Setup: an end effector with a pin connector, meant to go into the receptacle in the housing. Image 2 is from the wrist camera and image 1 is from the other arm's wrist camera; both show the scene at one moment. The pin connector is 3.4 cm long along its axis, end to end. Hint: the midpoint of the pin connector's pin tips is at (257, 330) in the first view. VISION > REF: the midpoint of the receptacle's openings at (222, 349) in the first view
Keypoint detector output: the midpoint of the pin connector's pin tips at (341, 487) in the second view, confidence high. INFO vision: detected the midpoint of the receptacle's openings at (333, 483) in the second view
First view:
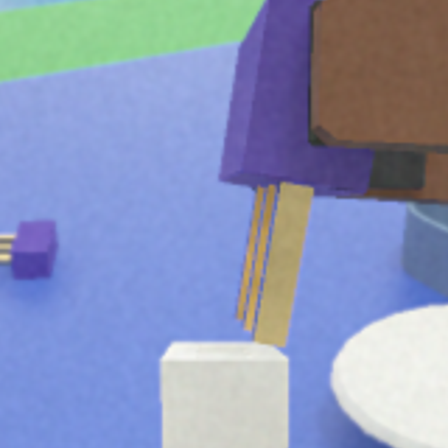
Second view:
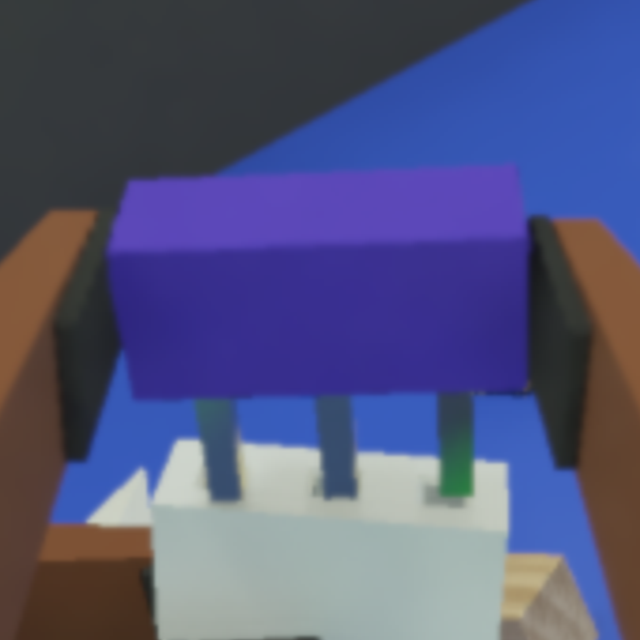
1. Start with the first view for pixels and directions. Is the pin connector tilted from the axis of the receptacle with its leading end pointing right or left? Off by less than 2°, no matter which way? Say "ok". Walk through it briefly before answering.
Leading end at (257, 330)
30 mm back along its center line: (301, 70)
If it were straight, that would be at (258, 69)
The difference has a component of 43.0 px right
At about 8.62 px/mm, that's 43.0 / 8.62 = 5.0 mm
Its rear end leans asin(5.0 / 30) = 10° that way, so its leading end points left
=> Left
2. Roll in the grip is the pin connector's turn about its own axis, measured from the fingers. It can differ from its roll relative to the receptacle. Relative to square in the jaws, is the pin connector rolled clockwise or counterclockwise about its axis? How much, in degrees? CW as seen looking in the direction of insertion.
Clockwise, 2°
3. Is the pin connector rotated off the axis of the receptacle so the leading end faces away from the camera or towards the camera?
Away
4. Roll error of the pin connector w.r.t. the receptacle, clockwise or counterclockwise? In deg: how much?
Counterclockwise, 3°
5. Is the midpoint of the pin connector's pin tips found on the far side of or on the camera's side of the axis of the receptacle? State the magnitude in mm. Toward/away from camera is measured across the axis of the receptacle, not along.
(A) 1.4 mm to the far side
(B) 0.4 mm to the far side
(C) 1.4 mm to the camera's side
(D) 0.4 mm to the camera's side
A
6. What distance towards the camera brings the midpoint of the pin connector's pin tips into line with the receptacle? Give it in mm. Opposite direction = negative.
1.4
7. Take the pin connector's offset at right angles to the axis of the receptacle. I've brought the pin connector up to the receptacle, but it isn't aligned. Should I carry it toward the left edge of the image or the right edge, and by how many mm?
The left edge, 4.3 mm
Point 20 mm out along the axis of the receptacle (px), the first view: (221, 178)
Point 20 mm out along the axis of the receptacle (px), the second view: (337, 316)
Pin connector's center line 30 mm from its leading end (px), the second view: (320, 244)
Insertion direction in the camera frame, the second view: [-0.01, 0.90, 0.43]
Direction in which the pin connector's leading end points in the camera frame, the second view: [0.08, 0.82, 0.57]
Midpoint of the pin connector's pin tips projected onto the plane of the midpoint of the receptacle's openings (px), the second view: (341, 505)
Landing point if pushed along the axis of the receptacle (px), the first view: (256, 349)
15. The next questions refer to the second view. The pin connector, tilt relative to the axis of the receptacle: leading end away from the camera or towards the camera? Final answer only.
Away
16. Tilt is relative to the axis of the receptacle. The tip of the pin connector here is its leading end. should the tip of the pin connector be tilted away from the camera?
no
